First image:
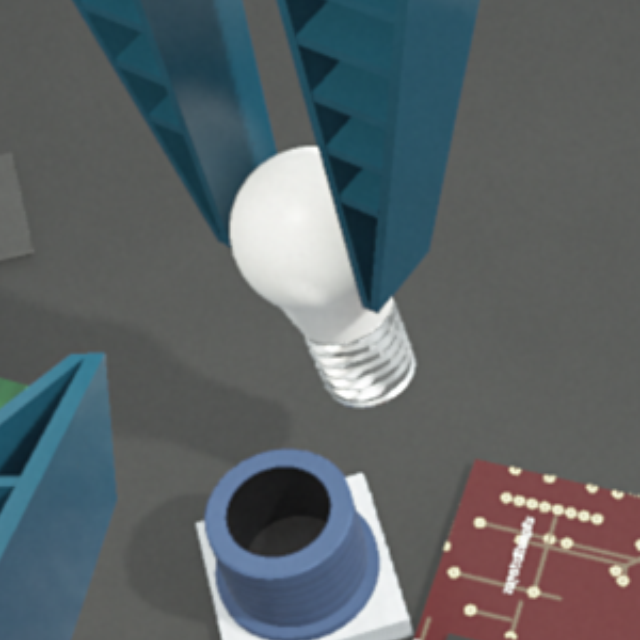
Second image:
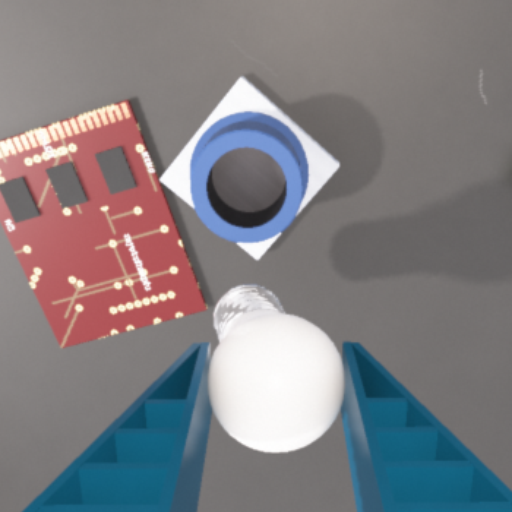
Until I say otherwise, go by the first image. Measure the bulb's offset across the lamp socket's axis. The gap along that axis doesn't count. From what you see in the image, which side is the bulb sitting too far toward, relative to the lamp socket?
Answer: The right

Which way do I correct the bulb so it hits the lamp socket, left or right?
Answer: left

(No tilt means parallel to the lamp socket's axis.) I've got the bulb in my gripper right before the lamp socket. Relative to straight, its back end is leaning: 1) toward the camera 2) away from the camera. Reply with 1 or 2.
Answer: 2

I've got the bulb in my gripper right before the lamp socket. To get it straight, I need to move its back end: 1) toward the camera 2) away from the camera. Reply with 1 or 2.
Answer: 1

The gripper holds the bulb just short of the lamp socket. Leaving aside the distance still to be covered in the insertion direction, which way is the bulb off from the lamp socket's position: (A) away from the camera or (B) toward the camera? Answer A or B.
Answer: A

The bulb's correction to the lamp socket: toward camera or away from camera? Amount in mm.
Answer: Toward camera, 19.3 mm.

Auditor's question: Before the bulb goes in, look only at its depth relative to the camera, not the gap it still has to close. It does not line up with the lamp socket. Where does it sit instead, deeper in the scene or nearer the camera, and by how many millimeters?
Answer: Deeper in the scene, 19.3 mm

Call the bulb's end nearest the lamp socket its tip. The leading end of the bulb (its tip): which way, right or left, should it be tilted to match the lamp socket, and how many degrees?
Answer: Left, 6°

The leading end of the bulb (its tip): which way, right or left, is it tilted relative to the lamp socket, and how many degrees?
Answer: Right, 6°
